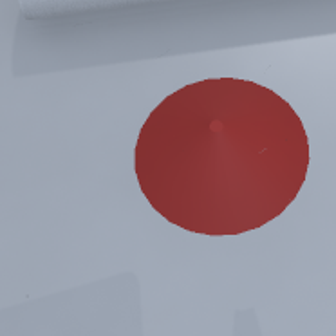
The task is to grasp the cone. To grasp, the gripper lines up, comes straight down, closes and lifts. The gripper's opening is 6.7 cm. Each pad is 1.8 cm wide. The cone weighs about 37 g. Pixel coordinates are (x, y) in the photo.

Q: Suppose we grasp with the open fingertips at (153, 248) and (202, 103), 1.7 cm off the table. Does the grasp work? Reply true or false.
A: false
